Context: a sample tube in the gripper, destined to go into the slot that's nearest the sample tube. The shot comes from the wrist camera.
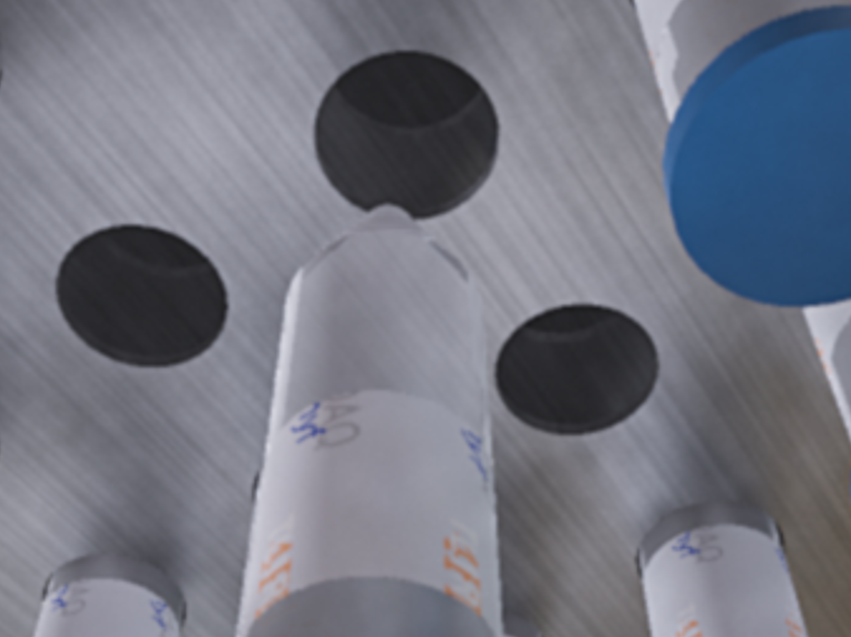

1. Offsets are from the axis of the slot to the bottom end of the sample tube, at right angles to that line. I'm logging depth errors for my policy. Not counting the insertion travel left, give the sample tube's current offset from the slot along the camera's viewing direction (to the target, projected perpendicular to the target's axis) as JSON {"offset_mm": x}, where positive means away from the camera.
{"offset_mm": 7.3}
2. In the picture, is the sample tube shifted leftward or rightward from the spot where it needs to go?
It's shifted leftward.
